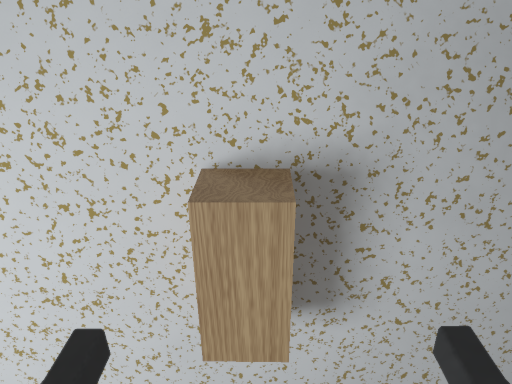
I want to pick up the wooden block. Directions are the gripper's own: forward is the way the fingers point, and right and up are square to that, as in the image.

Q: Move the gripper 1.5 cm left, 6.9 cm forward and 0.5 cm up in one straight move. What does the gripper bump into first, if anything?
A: Nothing

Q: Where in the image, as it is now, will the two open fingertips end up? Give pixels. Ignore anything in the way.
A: (128, 224) and (346, 220)

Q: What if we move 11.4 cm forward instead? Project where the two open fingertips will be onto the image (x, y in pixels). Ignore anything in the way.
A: (178, 194) and (355, 191)
